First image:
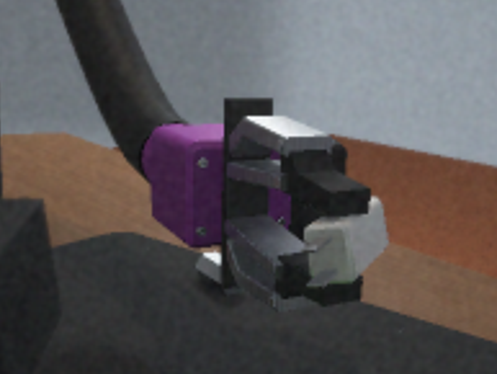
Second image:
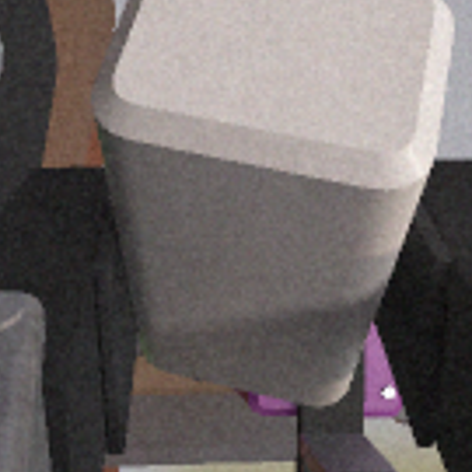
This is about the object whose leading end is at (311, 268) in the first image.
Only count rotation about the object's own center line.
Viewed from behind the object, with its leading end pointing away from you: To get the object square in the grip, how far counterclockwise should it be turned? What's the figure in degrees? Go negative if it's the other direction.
15
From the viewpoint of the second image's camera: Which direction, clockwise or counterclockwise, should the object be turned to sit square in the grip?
Counterclockwise
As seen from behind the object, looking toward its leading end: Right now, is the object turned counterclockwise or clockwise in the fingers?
Clockwise
